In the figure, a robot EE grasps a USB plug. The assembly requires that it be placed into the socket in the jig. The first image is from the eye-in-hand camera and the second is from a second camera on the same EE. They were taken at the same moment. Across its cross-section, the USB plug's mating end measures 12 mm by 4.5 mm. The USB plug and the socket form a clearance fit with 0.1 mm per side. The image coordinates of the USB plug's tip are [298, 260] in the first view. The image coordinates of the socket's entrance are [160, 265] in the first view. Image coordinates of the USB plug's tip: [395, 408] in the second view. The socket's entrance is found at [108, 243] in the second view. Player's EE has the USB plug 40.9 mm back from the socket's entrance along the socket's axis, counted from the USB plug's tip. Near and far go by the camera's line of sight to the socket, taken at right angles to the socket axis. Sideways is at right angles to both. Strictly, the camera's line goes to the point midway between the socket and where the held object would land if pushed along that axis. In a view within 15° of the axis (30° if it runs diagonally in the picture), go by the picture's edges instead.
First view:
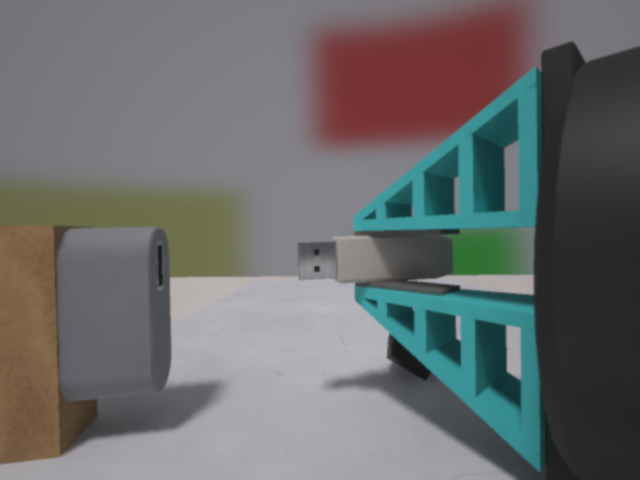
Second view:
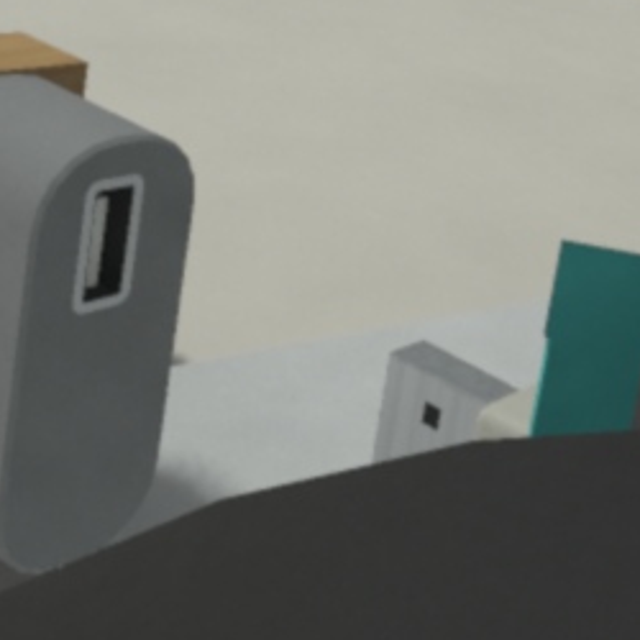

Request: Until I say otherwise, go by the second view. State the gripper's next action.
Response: It's lined up and straight, so slide it straight in.
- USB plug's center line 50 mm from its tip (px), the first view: [443, 255]
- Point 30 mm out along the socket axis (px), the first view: [262, 262]
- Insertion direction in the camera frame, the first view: [-0.98, 0.02, -0.18]
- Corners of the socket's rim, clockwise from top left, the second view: [95, 191], [135, 183], [120, 293], [81, 304]
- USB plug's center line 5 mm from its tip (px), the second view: [438, 433]
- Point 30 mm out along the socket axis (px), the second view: [308, 358]
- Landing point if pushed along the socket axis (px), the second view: [107, 243]
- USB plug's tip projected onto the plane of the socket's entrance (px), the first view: [160, 265]
